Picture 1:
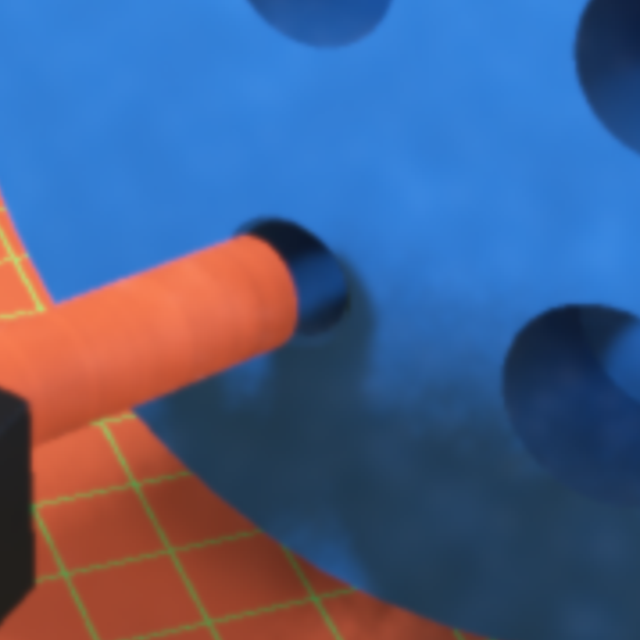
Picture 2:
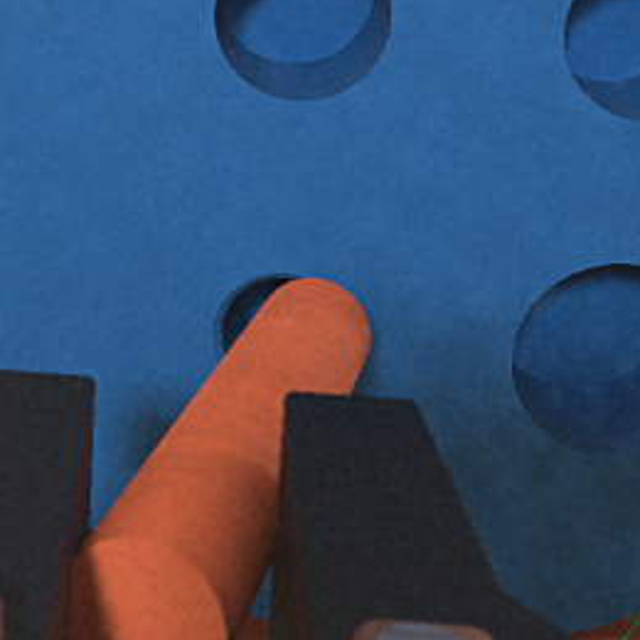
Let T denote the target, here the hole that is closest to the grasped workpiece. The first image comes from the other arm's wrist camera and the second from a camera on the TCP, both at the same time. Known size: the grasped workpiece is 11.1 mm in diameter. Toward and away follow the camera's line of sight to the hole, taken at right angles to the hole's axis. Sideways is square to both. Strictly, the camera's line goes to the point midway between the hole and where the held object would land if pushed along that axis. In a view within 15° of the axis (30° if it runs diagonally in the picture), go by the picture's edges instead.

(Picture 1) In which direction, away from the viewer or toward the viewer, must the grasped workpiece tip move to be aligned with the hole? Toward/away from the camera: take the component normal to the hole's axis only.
Away
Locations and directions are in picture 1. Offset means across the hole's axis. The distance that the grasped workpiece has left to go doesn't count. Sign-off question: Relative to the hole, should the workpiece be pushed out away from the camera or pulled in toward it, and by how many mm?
Out away from the camera, 6 mm
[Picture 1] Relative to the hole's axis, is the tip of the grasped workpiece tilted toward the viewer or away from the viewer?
Toward
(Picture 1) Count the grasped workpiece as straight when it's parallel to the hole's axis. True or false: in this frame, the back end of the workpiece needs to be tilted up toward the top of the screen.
False
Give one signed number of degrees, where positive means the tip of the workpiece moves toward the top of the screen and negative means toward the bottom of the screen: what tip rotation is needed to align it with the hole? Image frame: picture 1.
15
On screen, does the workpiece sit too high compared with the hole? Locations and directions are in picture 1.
Yes
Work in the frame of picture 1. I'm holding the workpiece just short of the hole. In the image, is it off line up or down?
up
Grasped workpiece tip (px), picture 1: [256, 292]
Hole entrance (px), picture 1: [286, 282]
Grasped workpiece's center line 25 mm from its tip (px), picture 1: [51, 373]
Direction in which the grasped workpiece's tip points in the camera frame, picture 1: [0.77, -0.36, 0.53]
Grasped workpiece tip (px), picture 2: [314, 332]
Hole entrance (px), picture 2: [281, 338]
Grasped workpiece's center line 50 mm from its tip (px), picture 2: [173, 567]
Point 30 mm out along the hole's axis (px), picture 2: [294, 487]
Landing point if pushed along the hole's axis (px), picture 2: [308, 292]
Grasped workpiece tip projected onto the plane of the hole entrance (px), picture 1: [311, 245]
